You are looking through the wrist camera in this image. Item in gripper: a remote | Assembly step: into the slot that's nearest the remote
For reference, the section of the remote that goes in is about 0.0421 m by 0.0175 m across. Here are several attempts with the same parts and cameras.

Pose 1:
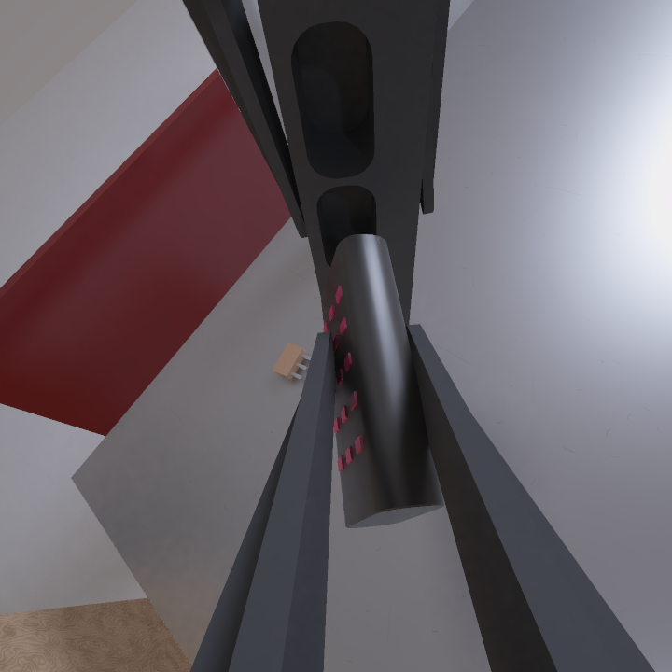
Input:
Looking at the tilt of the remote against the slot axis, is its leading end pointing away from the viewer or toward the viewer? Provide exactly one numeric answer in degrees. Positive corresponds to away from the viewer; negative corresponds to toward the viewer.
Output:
-3
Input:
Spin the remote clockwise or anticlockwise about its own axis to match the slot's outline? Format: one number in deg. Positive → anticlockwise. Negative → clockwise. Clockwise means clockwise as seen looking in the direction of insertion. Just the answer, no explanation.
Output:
18
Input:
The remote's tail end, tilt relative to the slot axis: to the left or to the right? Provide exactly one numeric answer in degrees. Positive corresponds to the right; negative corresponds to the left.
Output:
4
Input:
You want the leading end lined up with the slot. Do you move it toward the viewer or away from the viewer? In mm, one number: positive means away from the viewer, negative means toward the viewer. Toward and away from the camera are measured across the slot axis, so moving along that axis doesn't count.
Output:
6.7
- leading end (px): (351, 274)
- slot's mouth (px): (348, 233)

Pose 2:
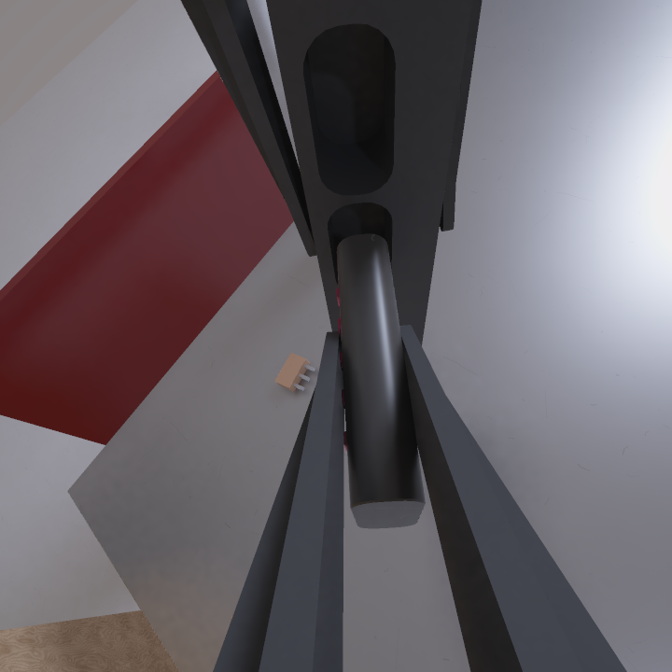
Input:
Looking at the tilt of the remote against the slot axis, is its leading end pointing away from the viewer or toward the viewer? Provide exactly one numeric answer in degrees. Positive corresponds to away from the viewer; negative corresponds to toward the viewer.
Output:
0
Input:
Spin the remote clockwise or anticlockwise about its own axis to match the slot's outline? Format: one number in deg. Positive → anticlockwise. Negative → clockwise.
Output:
0
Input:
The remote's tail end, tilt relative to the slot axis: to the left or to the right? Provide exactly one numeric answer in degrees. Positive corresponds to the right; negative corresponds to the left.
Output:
0
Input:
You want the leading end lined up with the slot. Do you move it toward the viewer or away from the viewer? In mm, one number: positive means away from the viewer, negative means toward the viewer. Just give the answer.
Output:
0.0
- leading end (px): (363, 275)
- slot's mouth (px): (361, 253)

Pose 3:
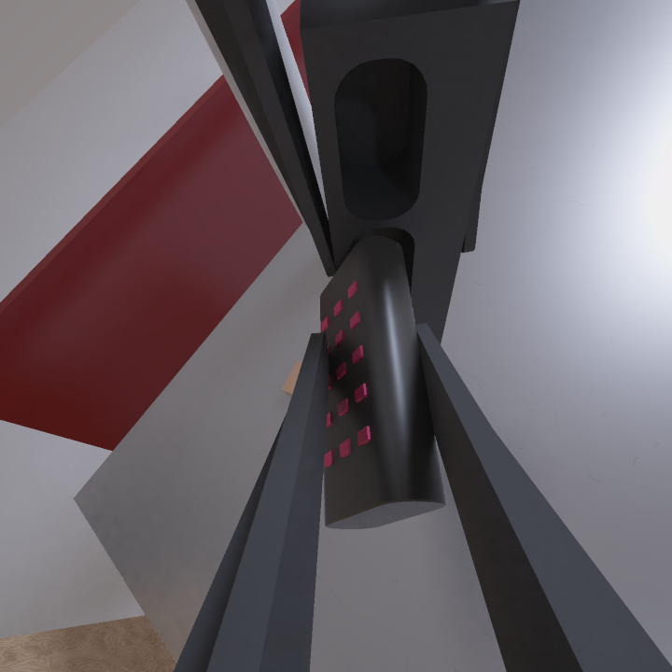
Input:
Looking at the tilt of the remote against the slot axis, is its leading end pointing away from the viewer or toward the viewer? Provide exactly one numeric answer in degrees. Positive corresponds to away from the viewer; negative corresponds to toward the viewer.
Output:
0
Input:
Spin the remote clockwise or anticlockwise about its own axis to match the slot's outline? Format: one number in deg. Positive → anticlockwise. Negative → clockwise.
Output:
32
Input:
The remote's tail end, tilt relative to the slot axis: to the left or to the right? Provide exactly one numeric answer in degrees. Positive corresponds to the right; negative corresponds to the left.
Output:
0
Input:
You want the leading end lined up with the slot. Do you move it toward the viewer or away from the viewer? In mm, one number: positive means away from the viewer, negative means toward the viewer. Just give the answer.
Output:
5.0
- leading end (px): (358, 276)
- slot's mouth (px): (382, 275)
